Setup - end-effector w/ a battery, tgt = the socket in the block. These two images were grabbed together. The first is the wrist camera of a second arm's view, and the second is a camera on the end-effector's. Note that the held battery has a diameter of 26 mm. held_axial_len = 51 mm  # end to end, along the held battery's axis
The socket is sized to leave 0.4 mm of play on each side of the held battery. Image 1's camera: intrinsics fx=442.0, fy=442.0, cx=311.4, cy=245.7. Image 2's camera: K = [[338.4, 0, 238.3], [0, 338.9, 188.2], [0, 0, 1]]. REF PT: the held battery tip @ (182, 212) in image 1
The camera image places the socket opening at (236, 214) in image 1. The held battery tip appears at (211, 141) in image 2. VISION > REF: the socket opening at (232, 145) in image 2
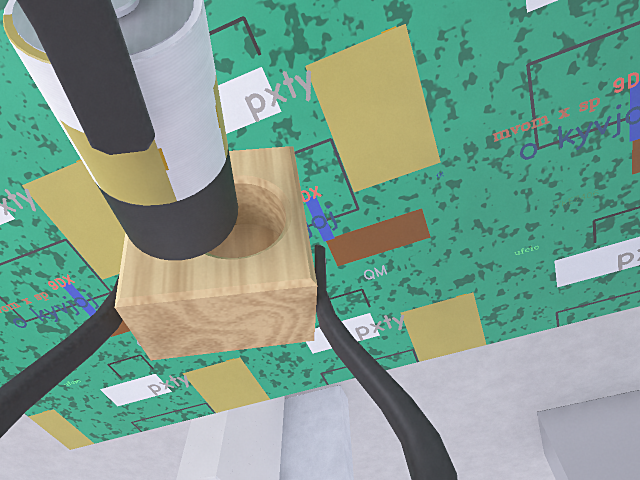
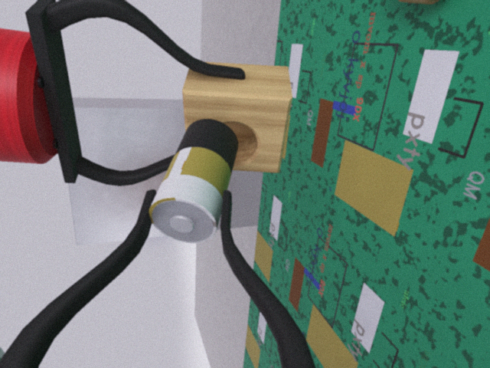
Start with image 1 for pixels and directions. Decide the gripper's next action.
Swing the battery's back end 7° away from the camera, pivoting on its tip. Move the battery 12.8 mm right and 7.3 mm away from the camera. Then slide it straight in.
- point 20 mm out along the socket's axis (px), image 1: (226, 158)
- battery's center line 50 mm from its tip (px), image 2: (182, 222)
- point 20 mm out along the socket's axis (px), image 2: (229, 170)
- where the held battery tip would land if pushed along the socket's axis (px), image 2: (214, 126)
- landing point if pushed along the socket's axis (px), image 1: (193, 245)
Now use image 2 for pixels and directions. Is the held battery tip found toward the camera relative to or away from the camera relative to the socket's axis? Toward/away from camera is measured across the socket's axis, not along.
toward
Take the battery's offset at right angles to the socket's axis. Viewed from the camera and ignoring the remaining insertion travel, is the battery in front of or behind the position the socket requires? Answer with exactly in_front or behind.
in_front
